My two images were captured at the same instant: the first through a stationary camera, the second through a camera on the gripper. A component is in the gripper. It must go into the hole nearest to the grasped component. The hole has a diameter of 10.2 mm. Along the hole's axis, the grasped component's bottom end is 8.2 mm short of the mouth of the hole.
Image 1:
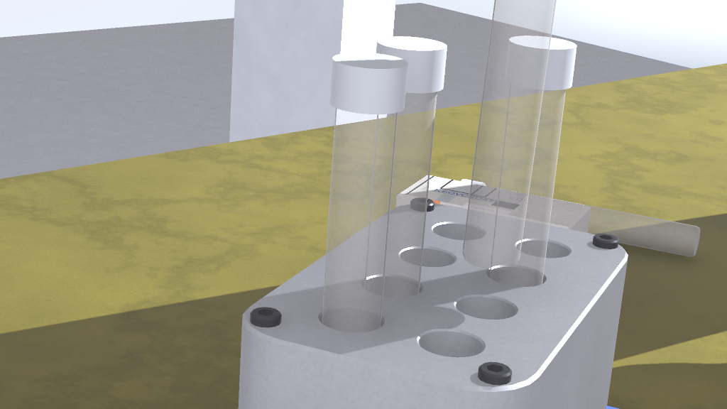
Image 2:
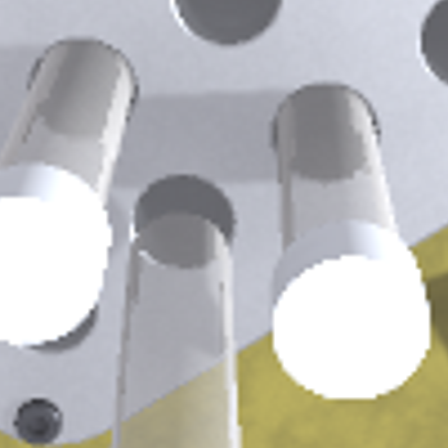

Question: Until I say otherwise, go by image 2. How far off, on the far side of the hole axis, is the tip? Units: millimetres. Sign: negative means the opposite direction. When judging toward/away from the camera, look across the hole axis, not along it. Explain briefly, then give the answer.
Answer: Image 2: tip at (179, 254), hole at (182, 223)
Image 1: tip at (490, 260), hole at (486, 306)
Let g be the gap along the axis, d the offset away from image 2's camera, and s the offset to the right in image 2
s ≈ 0.0 mm
In image 2 it looks 3.0 mm out along the axis: 0.39 g + 0.92 d = 3.0
In image 1 it looks 7.6 mm out along the axis: 0.93 g - 0.31 d + 0.21 s = 7.6
Solving: g = 8.1 mm, d = -0.2 mm
Final answer: -0.2

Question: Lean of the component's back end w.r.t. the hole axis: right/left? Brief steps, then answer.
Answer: Tip at (179, 254)
30 mm back along its center line: (176, 413)
If it were straight, that would be at (162, 413)
The difference has a component of 13.6 px right
At about 12.95 px/mm, that's 13.6 / 12.95 = 1.1 mm
Its back end leans asin(1.1 / 30) = 2° that way, so its tip points left
Final answer: Right
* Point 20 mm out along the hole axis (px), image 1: (498, 193)
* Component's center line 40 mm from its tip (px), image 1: (522, 21)
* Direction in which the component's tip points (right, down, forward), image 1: [-0.10, 0.95, 0.29]
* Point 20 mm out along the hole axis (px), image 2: (173, 311)
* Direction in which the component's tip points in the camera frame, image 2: [-0.02, -0.33, 0.94]
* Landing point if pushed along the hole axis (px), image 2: (183, 221)
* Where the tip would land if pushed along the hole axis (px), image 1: (485, 306)
